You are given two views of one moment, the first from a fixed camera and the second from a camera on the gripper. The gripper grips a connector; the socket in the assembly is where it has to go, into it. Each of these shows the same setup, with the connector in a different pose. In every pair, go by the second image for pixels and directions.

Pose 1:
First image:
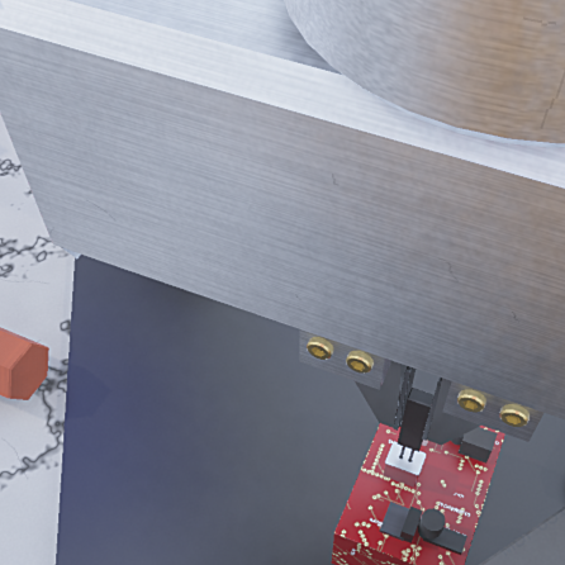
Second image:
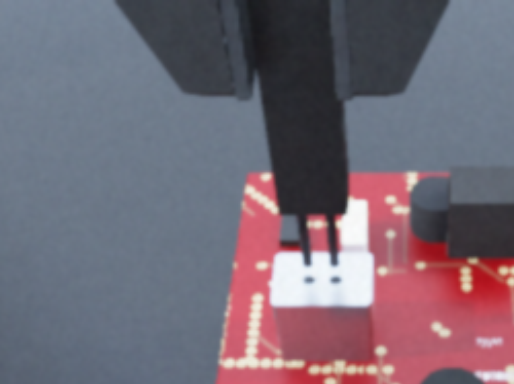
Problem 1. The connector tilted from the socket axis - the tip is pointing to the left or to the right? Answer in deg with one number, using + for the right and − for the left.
0
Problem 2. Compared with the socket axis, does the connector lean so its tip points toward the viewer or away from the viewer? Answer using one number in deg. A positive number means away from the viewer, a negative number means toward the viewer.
0
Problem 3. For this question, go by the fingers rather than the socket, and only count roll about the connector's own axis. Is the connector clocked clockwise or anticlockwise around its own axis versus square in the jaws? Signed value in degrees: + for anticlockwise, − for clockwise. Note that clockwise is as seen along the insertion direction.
0
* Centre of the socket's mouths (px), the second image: x=322, y=278

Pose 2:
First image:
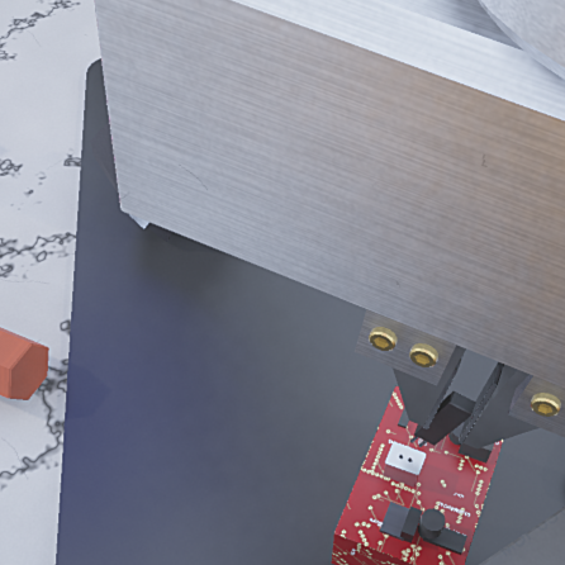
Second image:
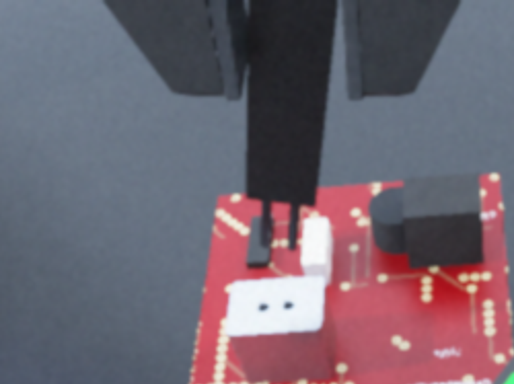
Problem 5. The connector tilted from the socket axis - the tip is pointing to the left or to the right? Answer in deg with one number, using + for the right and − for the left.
-14
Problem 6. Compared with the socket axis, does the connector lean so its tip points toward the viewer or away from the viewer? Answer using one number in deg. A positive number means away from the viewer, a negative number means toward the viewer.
+8
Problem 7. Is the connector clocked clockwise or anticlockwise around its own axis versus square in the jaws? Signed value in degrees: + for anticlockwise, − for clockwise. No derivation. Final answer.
0
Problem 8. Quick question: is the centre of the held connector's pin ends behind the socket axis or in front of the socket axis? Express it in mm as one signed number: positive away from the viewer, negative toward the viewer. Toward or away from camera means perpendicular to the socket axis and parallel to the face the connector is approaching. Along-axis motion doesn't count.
+1.7
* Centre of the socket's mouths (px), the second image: x=275, y=305

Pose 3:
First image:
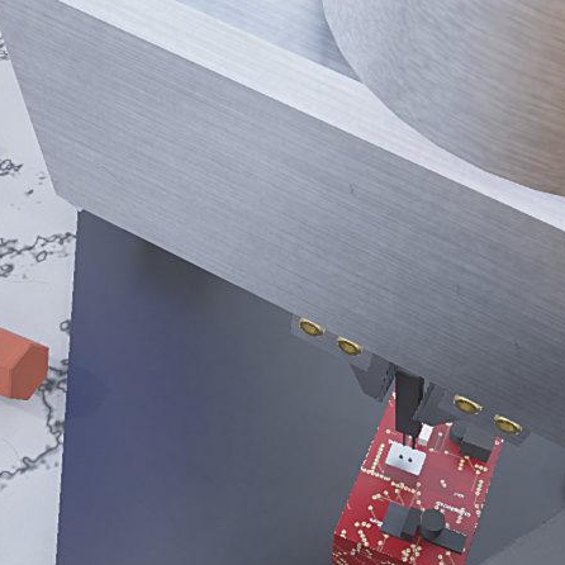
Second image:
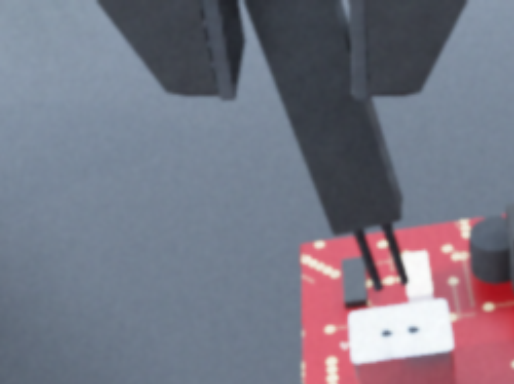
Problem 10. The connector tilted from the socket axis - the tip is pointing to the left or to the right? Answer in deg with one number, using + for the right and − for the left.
+9
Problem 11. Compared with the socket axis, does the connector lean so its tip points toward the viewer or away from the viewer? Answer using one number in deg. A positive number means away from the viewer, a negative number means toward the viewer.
-7
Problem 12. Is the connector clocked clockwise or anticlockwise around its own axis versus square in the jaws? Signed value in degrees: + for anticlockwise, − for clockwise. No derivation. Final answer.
-1
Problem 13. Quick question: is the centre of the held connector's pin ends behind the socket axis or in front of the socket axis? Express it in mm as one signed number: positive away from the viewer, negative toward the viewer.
+1.2
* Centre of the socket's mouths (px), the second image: x=400, y=330
